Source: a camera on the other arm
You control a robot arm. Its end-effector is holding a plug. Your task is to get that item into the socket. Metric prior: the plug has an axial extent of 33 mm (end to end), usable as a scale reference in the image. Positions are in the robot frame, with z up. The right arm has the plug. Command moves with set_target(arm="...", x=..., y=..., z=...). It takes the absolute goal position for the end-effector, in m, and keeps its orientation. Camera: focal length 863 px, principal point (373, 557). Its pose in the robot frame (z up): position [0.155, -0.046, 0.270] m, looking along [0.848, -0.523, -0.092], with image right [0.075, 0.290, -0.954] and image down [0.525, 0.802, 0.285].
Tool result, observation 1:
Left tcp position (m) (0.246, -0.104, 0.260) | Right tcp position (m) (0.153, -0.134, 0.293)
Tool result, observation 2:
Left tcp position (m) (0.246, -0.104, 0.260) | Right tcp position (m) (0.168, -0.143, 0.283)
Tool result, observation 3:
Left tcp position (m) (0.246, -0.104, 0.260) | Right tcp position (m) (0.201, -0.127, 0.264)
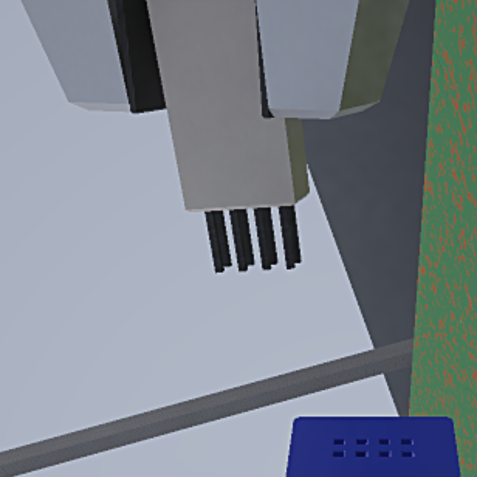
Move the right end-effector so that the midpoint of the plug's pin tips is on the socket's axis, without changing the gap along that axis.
set_target(arm="right", x=0.200, y=-0.118, z=0.254)
